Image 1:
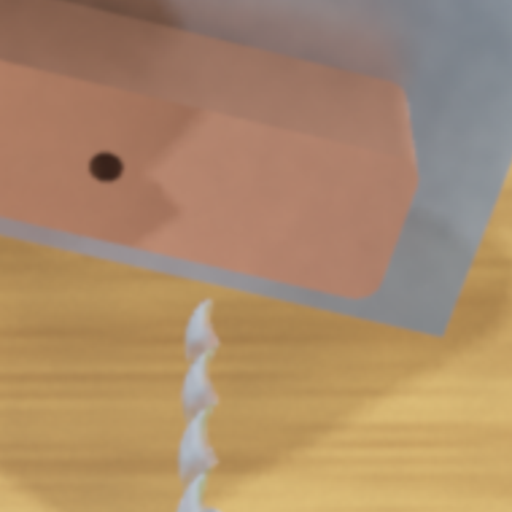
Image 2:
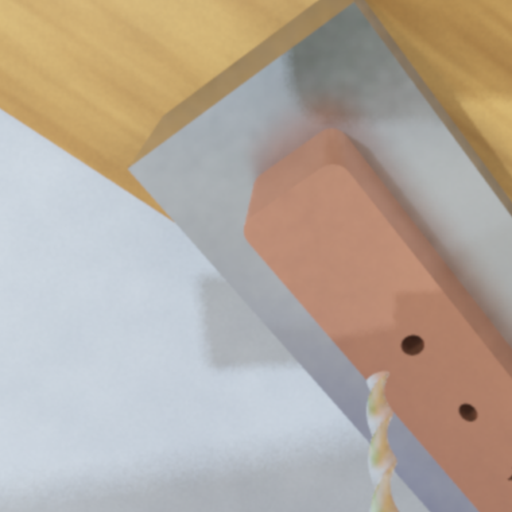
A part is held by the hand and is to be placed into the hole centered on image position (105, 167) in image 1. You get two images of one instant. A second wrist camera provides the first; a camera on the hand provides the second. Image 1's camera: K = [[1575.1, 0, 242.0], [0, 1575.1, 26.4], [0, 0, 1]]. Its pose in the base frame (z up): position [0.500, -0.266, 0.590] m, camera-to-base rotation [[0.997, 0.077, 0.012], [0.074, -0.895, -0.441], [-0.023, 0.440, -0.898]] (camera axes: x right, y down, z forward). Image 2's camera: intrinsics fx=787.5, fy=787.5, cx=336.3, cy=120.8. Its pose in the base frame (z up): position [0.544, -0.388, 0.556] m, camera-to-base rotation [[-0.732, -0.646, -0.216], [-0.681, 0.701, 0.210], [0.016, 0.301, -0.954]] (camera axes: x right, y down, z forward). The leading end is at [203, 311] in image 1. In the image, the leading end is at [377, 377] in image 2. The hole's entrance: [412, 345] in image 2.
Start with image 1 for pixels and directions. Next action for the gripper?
Shift the part 11 mm left and 1 mm to the near side. Then slide it straight in.
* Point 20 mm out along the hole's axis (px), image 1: [82, 285]
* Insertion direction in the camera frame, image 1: [0.02, -0.44, 0.90]
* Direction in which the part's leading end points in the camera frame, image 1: [0.00, -0.42, 0.91]
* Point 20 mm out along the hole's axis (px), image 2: [430, 438]
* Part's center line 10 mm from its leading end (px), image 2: [381, 434]
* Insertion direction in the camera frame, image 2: [-0.02, -0.30, 0.95]
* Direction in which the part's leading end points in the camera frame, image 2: [0.02, -0.30, 0.95]
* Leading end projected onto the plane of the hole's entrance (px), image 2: [368, 293]
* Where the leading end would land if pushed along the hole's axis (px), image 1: [212, 191]
